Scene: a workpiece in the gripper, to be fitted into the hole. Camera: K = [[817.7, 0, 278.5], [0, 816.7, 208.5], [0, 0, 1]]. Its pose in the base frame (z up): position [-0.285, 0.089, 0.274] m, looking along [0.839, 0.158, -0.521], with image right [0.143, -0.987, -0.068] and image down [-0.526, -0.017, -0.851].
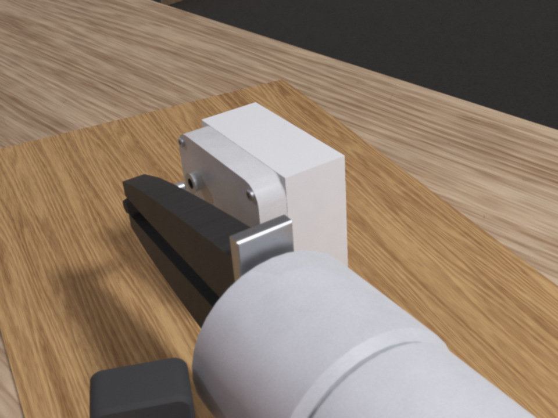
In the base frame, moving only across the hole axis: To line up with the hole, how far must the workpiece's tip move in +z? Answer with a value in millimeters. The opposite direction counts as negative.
0.0
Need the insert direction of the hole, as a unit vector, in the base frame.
[0.66, -0.75, 0.00]
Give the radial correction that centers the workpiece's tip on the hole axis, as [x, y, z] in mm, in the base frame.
[0.0, 0.0, 0.0]
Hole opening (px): (190, 183)
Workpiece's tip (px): (184, 185)
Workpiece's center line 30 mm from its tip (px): (130, 205)
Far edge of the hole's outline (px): (188, 184)
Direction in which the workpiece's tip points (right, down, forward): [0.84, -0.33, 0.43]
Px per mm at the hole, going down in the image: 2.0
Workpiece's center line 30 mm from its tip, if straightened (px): (130, 205)
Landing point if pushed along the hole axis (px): (190, 183)
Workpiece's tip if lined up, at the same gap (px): (184, 185)
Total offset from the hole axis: 0.0 mm
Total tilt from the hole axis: 0°
